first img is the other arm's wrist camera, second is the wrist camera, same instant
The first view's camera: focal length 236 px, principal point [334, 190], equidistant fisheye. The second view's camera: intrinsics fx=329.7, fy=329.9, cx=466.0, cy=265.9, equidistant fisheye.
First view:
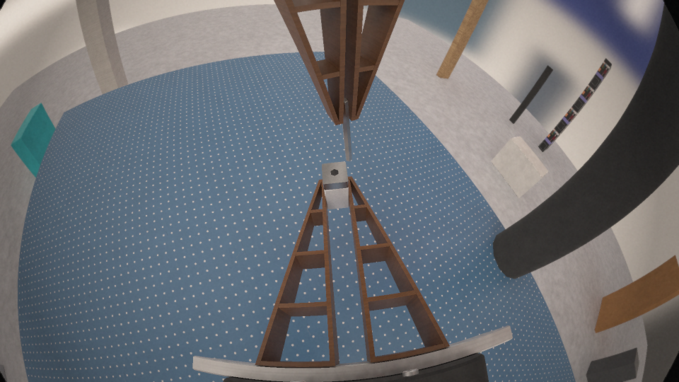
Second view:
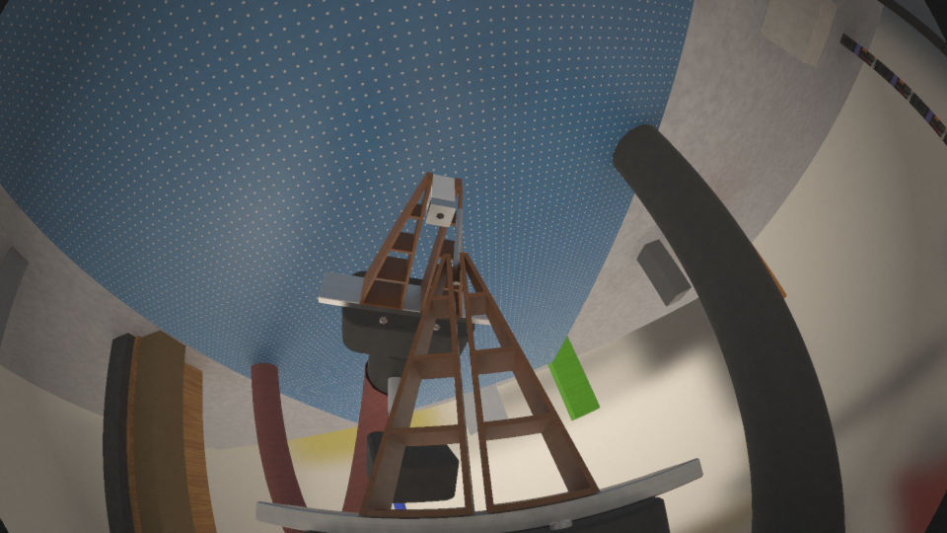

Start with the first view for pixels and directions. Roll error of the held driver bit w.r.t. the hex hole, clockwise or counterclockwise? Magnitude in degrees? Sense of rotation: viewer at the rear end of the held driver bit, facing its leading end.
Can't tell exactly from this view: somewhere between 30.0 degrees clockwise and 13.0 degrees counterclockwise. I'd look again from closer, or from another side.
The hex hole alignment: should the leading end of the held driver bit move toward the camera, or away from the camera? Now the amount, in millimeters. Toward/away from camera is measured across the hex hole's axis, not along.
toward, 7 mm
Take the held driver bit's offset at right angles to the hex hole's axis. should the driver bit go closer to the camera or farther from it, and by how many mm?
closer to the camera, 7 mm
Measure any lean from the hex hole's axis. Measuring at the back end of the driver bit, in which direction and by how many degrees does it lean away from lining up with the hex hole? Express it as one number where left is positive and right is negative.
+1.8°
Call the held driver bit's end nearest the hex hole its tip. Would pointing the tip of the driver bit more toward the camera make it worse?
No
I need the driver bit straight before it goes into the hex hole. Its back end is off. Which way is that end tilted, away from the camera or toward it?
Toward the camera.
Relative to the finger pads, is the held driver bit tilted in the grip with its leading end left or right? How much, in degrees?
right, 6.9 degrees
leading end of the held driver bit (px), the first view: [348, 159]
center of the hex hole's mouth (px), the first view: [334, 172]
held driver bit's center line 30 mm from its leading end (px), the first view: [345, 114]
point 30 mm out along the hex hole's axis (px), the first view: [328, 122]
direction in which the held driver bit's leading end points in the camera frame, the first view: [0.10, 0.44, 0.89]
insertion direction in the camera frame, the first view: [0.07, 0.55, 0.83]
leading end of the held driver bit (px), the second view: [459, 210]
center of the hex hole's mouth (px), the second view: [440, 216]
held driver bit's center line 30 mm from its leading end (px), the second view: [456, 267]
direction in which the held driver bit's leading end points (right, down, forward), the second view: [0.03, -0.84, 0.55]
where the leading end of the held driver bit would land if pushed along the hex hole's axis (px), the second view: [459, 208]
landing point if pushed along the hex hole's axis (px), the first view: [348, 160]
